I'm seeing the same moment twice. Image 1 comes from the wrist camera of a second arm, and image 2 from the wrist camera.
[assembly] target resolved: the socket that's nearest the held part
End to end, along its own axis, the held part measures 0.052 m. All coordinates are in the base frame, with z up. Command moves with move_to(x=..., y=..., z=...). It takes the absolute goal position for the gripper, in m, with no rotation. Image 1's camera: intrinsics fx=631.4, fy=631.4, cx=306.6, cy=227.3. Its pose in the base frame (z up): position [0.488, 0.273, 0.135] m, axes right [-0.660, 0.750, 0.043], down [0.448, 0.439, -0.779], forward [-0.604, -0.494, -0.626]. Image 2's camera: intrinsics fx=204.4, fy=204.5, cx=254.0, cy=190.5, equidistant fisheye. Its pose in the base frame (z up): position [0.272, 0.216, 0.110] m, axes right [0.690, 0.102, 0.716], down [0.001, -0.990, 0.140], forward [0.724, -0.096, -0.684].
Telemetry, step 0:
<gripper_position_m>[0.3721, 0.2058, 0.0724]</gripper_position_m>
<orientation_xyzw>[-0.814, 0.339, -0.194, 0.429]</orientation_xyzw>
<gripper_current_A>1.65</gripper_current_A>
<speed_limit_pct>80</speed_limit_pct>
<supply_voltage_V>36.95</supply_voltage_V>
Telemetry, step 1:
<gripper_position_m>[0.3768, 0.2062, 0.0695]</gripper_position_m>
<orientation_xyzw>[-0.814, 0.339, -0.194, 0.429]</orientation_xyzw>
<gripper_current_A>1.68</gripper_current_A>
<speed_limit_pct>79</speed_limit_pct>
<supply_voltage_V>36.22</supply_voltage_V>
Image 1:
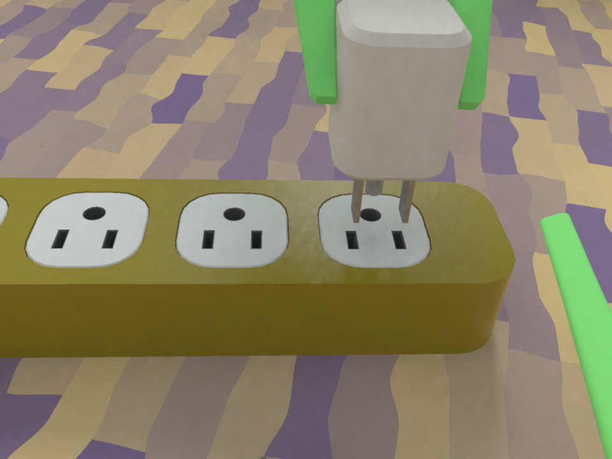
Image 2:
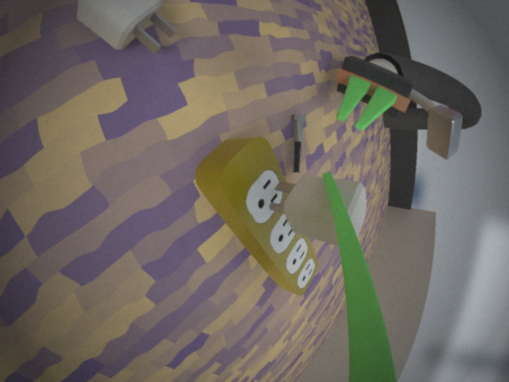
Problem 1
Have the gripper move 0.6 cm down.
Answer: move_to(x=0.3768, y=0.2062, z=0.0635)
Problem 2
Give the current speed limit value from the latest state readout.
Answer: 79%
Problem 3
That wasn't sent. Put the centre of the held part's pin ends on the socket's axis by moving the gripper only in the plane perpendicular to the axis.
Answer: move_to(x=0.3768, y=0.2062, z=0.0695)
